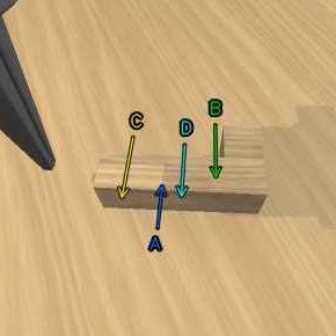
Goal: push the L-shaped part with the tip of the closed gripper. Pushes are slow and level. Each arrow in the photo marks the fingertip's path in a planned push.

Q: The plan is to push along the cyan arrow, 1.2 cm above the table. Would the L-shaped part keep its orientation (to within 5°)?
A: No
